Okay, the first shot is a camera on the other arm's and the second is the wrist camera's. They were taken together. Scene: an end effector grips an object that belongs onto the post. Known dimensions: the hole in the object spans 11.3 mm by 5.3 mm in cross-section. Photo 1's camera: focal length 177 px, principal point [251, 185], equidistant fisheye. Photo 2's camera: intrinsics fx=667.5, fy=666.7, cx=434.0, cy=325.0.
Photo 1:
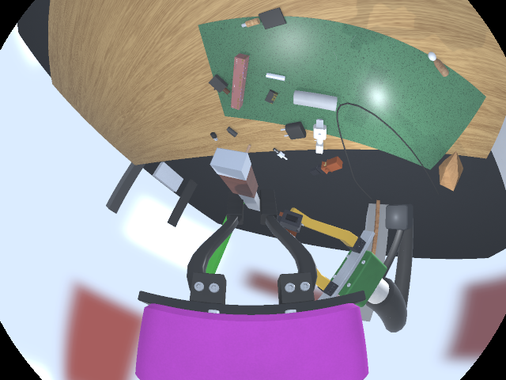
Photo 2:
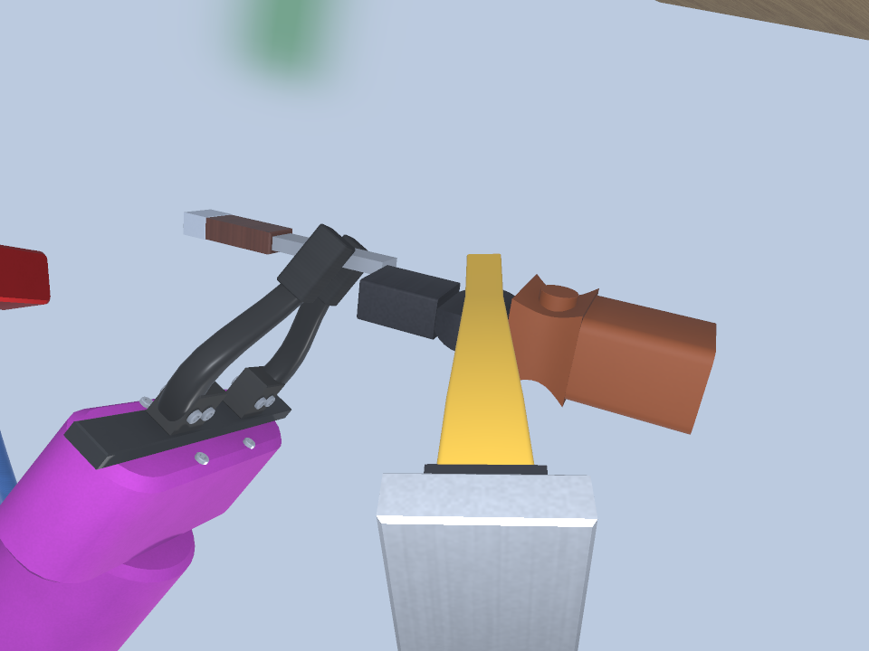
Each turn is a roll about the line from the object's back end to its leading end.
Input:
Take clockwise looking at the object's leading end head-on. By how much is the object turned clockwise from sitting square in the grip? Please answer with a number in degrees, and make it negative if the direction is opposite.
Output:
-17
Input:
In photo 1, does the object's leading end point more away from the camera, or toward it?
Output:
toward
